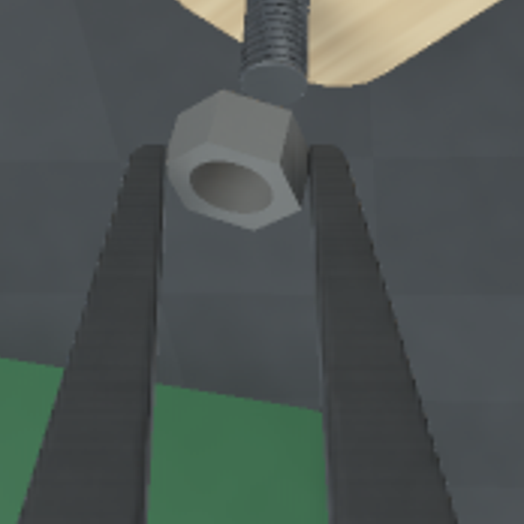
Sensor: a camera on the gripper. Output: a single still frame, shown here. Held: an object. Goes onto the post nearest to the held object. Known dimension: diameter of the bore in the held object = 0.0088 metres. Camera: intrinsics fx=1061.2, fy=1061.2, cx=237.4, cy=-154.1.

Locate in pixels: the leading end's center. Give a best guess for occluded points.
(245,133)
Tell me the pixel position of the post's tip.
(273,85)
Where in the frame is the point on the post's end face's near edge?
(275,63)
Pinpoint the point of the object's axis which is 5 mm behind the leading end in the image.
(235,172)
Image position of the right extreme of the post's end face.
(307,87)
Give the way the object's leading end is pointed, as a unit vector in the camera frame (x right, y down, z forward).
[0.22, -0.61, 0.76]
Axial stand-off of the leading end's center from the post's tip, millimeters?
7 mm
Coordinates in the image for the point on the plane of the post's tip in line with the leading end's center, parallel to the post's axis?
(249,80)
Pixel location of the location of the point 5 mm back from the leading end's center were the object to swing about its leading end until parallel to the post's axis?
(242,173)
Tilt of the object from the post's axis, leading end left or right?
Right
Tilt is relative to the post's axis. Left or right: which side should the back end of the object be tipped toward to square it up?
Right
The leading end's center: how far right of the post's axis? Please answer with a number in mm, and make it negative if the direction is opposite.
-3
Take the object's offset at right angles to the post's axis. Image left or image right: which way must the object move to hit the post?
Image right
